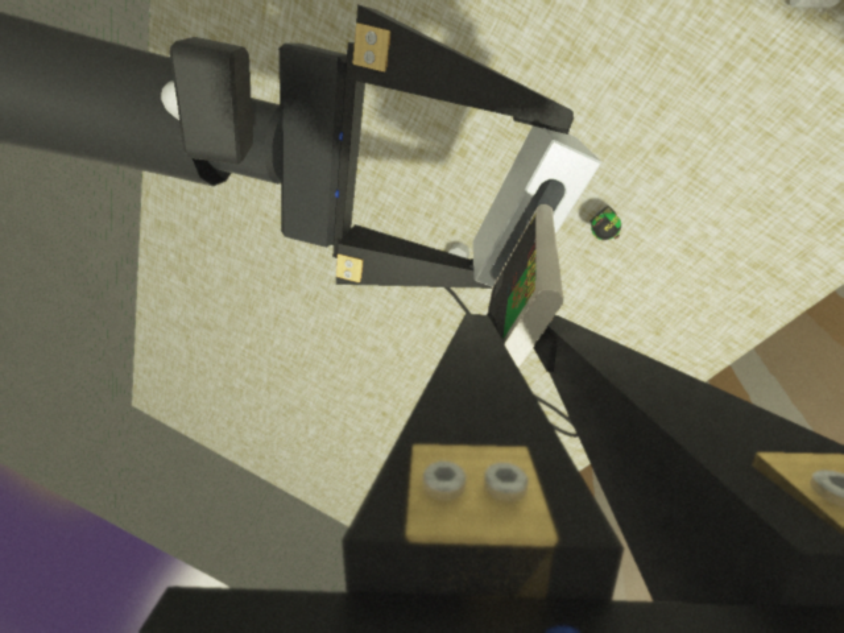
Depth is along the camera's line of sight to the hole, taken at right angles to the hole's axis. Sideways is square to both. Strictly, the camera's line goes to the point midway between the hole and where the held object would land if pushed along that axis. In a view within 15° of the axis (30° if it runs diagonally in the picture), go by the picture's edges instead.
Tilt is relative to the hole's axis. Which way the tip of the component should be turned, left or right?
It should be turned to the left.

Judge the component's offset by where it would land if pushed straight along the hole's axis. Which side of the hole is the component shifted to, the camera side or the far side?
The far side, 8.8 mm.

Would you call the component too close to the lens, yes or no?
No

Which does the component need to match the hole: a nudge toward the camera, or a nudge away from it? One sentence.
It needs a nudge toward the camera.

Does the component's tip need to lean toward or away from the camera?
It needs to lean toward the camera.

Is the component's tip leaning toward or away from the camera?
It's leaning away from the camera.

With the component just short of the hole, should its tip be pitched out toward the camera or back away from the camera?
Out toward the camera

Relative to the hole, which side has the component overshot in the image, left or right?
Left

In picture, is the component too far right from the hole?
No

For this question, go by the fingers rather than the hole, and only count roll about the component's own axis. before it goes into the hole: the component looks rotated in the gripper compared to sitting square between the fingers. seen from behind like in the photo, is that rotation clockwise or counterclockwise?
clockwise

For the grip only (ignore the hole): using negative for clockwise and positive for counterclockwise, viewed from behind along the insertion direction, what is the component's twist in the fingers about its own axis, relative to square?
-21°

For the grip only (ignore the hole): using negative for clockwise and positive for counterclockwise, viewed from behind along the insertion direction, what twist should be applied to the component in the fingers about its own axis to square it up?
21°
